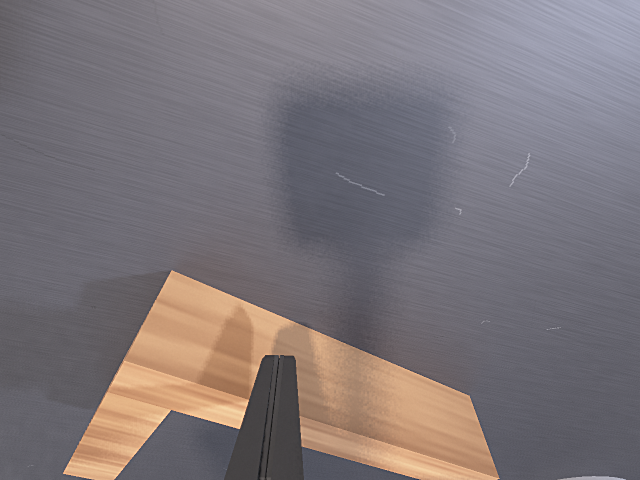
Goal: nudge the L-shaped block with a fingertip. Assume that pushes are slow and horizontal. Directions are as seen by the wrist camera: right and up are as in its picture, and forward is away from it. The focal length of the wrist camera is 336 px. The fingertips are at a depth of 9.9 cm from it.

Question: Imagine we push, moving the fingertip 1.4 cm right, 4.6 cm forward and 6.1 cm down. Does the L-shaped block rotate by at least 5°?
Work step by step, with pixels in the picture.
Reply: The push goes from [279, 358] to [324, 462].
In the picture, it goes mostly down.
The center of mass is at [266, 395]. Projected to the push's height, it's at [263, 418].
The push's line passes right of the center of mass.
Pushing down, right of the center of mass, turns it clockwise.
Answer: Yes.

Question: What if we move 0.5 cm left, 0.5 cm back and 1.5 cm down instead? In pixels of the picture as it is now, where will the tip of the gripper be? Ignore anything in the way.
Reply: [260, 420]

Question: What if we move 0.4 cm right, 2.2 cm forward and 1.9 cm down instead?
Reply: [297, 390]

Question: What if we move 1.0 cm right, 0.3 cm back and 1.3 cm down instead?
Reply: [311, 409]

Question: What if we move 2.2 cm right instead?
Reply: [354, 358]

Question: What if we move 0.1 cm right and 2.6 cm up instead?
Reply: [283, 272]
